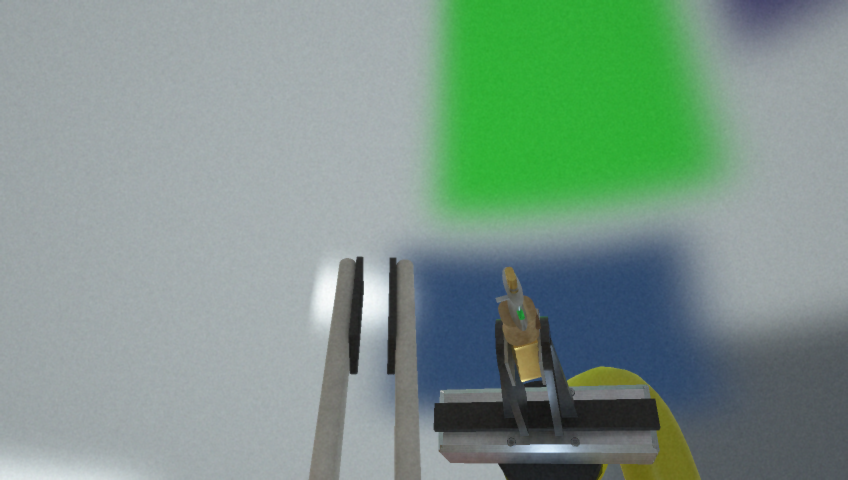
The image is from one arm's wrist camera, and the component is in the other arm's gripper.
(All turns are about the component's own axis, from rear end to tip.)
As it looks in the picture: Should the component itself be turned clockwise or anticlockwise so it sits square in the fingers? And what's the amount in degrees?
Clockwise, 14°
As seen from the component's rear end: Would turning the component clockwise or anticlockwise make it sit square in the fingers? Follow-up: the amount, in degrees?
Anticlockwise, 14°
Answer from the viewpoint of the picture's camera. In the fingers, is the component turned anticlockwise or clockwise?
Anticlockwise
